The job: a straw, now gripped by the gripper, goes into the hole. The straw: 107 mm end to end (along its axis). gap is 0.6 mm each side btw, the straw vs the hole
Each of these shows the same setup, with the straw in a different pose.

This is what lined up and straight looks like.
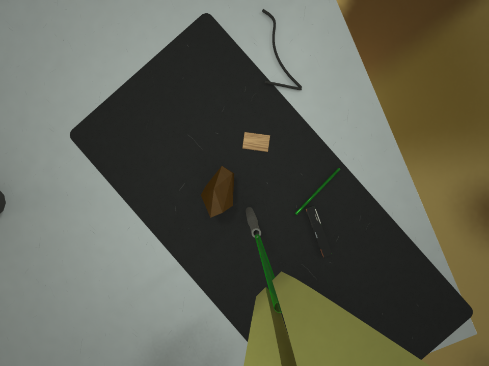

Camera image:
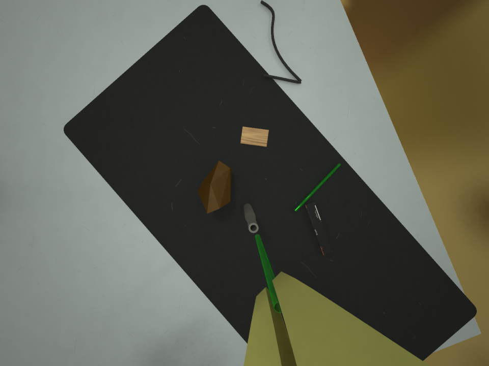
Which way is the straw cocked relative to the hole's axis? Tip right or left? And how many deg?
0°
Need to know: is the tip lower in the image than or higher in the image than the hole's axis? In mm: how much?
7 mm lower
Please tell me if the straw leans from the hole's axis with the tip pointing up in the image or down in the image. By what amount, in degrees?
0°

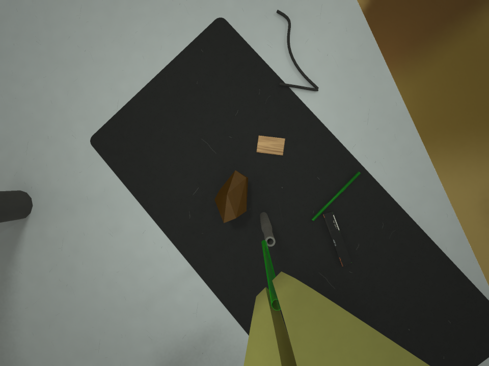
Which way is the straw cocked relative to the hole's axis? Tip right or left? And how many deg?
1° left
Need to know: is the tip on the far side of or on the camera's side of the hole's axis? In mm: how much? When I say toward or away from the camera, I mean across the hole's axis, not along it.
2 mm to the camera's side
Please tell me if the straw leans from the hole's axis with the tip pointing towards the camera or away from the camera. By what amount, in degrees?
3° away

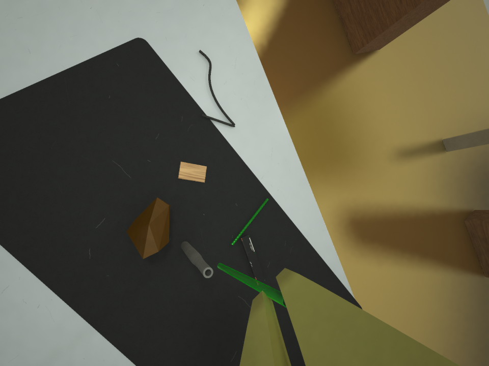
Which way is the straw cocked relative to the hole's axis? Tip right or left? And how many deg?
2° right
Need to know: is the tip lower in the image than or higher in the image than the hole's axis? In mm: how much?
8 mm higher
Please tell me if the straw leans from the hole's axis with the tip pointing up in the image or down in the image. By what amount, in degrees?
7° down

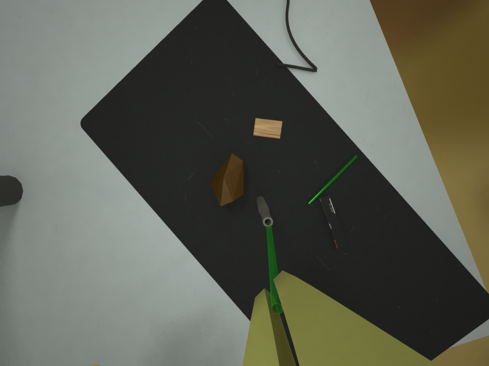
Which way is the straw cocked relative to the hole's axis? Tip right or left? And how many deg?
4° right
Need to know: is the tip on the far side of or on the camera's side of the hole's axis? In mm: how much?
3 mm to the far side
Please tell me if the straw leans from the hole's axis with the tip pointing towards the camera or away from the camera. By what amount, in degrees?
2° towards

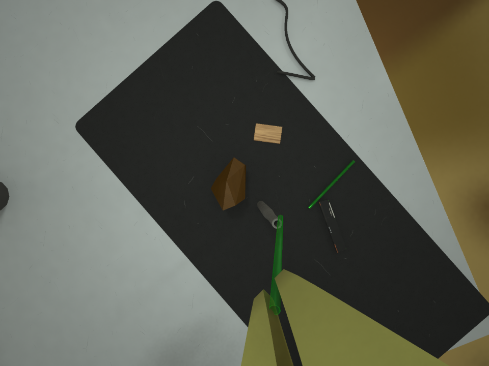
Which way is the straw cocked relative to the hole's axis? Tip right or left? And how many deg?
12° right
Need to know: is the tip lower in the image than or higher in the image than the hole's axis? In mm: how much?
7 mm higher
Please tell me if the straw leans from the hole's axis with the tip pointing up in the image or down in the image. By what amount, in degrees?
11° up

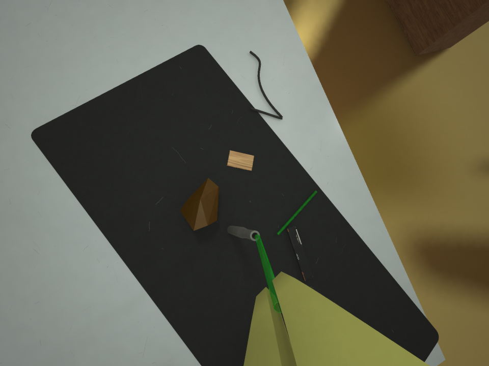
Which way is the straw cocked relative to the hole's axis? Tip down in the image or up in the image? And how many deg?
14° up
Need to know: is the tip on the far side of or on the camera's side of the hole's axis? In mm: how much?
2 mm to the far side
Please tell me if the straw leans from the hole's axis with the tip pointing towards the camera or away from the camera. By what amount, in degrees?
8° away

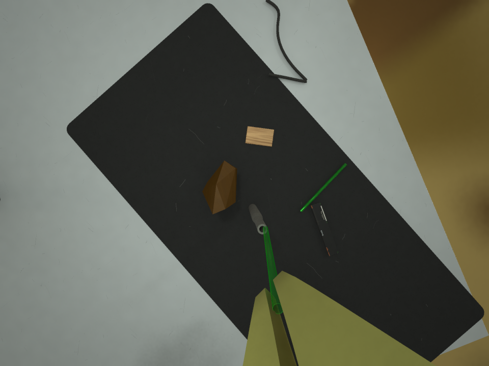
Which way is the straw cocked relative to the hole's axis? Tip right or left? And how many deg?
4° right
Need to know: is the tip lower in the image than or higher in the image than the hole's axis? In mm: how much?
1 mm higher
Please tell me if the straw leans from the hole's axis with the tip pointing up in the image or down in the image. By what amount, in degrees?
5° up
